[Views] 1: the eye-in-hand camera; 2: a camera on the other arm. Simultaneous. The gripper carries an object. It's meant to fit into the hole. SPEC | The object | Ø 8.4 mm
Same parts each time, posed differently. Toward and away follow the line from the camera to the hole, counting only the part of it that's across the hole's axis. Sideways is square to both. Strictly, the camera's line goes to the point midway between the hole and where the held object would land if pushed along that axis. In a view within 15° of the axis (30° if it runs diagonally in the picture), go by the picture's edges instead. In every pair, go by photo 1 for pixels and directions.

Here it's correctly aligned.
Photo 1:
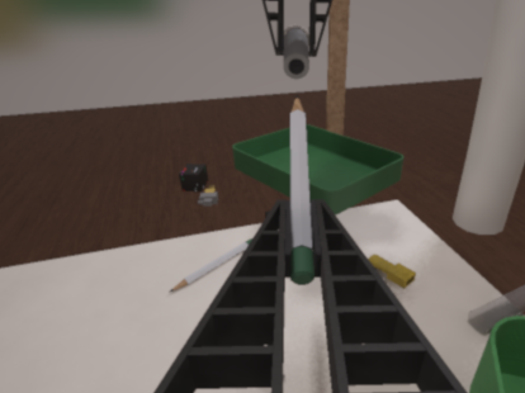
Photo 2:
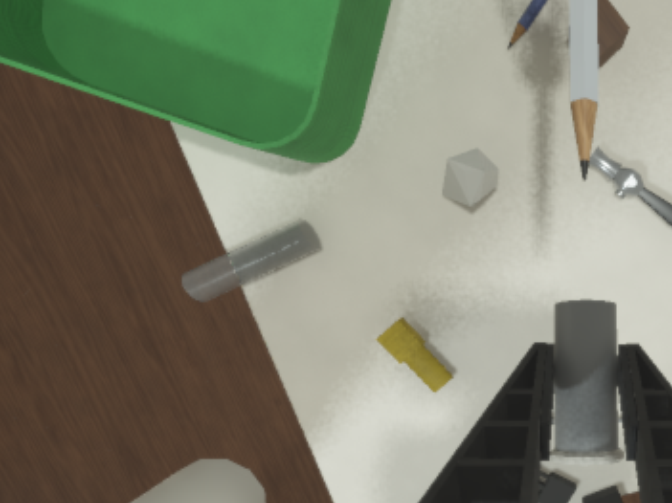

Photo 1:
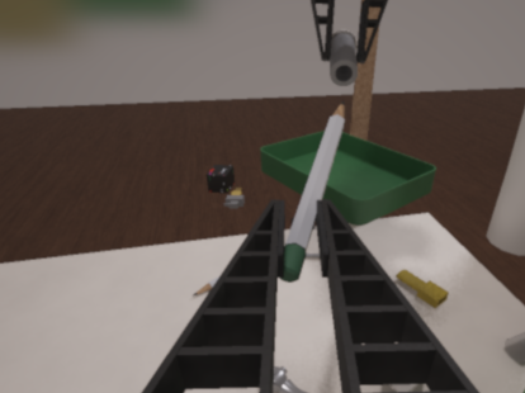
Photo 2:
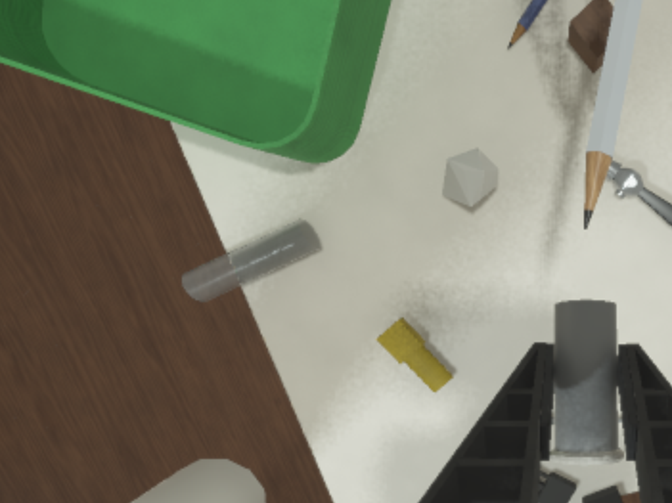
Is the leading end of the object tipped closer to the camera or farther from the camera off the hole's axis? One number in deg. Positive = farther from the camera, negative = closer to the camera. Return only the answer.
+3
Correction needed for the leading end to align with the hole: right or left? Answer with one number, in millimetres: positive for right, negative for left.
+1.1
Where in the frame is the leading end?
[343, 101]
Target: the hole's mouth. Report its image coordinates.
[343, 73]
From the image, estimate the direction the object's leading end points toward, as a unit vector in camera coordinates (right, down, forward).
[0.24, -0.71, 0.67]

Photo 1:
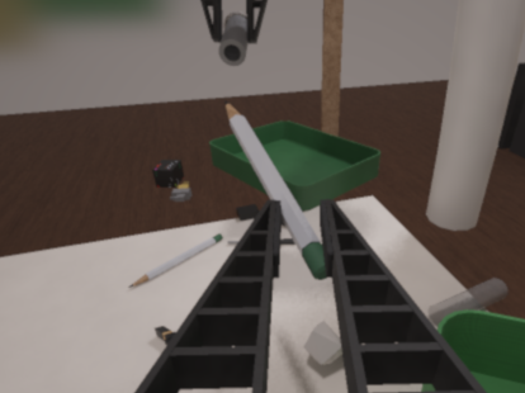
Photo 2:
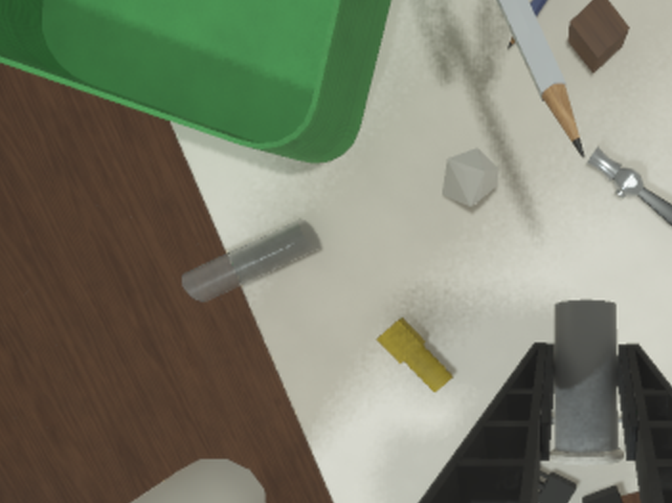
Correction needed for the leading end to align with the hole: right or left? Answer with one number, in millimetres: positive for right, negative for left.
-2.0
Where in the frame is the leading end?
[225, 101]
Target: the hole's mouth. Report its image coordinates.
[232, 53]
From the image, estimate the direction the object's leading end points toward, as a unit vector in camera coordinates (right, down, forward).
[-0.42, -0.69, 0.59]

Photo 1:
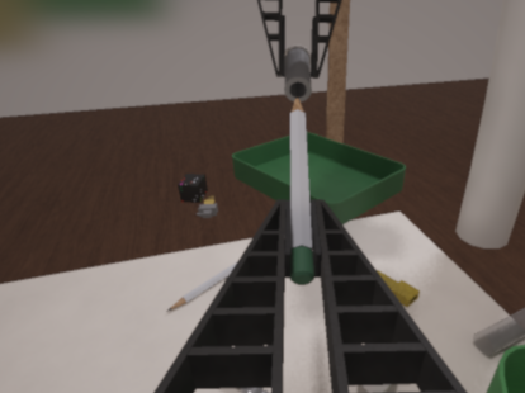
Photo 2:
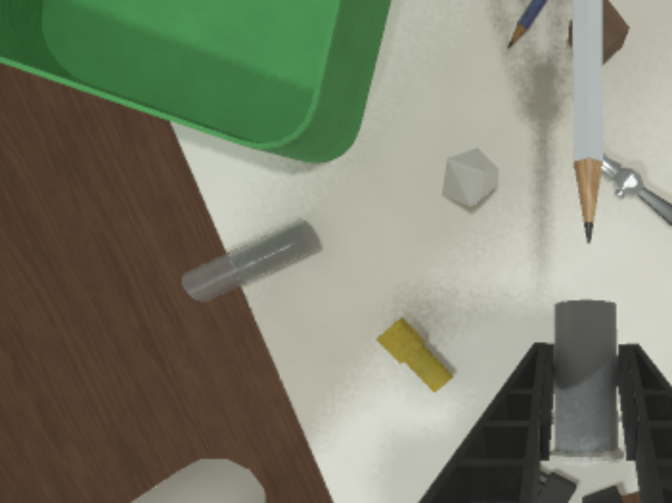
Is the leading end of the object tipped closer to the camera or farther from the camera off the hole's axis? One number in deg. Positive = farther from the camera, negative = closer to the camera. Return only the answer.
0
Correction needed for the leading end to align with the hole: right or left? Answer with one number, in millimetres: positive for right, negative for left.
+0.6
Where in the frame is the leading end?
[297, 95]
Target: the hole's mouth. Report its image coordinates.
[298, 90]
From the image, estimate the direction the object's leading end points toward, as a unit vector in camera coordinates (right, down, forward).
[-0.03, -0.75, 0.67]
